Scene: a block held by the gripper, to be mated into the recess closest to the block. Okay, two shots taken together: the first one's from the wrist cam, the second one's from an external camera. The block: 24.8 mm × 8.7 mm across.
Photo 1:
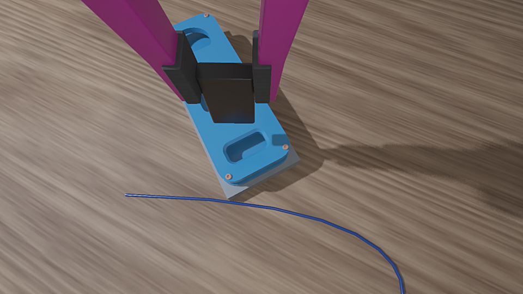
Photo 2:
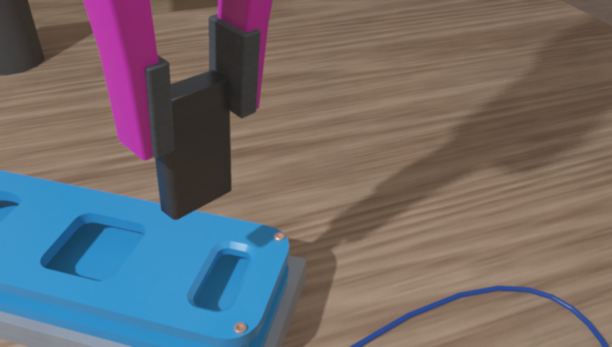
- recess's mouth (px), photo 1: [246, 145]
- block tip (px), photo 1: [234, 117]
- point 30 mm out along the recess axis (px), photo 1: [240, 129]
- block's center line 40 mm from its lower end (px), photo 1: [225, 74]
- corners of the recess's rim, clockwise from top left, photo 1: [223, 147], [259, 128], [269, 144], [231, 163]
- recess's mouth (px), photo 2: [222, 274]
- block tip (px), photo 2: [197, 199]
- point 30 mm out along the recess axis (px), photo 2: [216, 215]
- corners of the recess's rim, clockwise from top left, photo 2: [220, 242], [253, 249], [225, 309], [188, 300]
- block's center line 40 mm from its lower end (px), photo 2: [190, 92]
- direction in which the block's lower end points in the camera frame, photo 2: [-0.05, 0.82, 0.57]
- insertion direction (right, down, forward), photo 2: [-0.02, 0.79, 0.61]
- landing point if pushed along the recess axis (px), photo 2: [206, 271]
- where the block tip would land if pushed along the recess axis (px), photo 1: [241, 138]

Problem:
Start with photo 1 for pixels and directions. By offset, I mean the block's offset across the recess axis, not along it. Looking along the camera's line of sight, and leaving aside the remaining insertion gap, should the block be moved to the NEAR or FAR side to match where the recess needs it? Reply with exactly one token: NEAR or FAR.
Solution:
NEAR

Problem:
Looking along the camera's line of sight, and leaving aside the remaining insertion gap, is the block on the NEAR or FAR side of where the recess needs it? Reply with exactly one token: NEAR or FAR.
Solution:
FAR

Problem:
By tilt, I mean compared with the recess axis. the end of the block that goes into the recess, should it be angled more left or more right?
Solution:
right

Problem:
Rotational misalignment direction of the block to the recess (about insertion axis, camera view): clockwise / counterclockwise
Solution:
clockwise

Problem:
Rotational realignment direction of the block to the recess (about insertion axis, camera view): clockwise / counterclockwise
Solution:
counterclockwise
